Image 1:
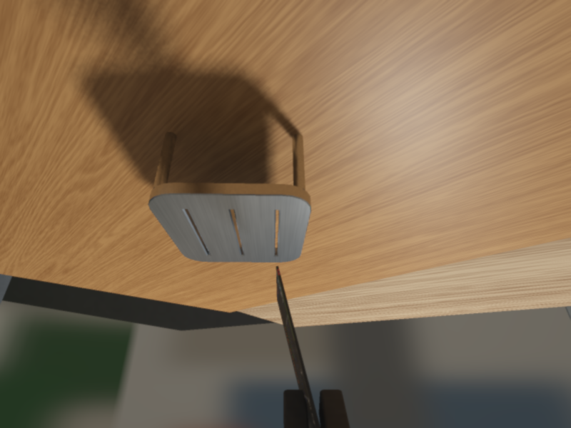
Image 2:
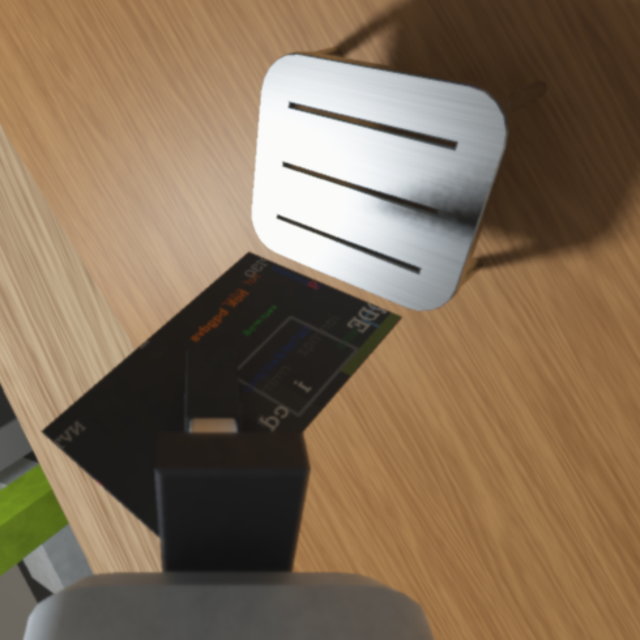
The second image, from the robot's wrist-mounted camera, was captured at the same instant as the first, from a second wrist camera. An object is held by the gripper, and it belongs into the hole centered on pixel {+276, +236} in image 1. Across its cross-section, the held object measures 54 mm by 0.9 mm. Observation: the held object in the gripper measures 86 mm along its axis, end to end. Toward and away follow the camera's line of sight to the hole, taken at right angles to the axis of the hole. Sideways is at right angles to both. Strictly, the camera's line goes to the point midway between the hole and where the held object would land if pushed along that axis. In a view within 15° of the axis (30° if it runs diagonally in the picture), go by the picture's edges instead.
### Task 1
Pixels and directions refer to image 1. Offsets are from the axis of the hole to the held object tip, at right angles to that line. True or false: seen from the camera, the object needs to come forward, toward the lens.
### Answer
False
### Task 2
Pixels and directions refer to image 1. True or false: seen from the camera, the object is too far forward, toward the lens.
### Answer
True
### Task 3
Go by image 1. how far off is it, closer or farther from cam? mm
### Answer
closer, 8.5 mm
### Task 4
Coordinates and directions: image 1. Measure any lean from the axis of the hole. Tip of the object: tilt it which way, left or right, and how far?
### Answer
14° to the right
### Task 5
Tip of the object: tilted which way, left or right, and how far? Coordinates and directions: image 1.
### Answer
14° to the left
